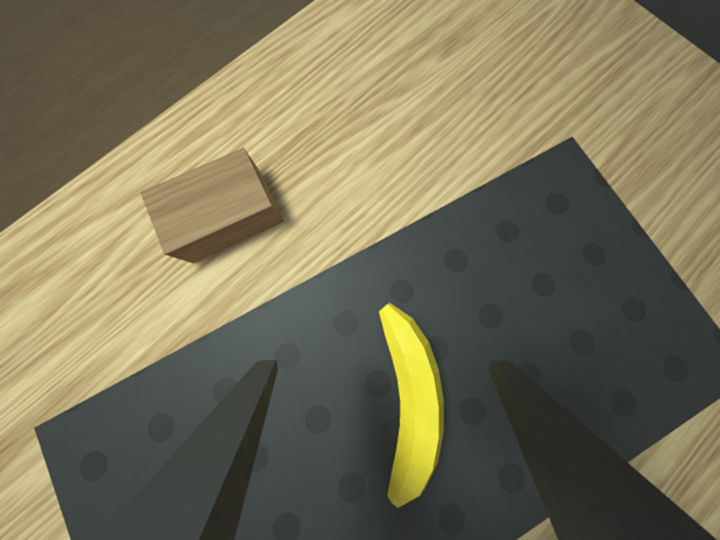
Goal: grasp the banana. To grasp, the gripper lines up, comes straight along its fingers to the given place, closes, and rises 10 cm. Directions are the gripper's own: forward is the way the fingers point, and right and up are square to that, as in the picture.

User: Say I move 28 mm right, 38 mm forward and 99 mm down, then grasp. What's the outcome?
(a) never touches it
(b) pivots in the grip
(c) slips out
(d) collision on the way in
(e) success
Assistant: e

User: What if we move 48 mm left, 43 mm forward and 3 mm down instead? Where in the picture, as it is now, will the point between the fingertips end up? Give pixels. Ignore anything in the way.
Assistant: (285, 300)

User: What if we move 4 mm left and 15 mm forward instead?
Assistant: (370, 335)

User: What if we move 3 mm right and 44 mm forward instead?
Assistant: (383, 296)

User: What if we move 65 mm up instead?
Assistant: (397, 192)
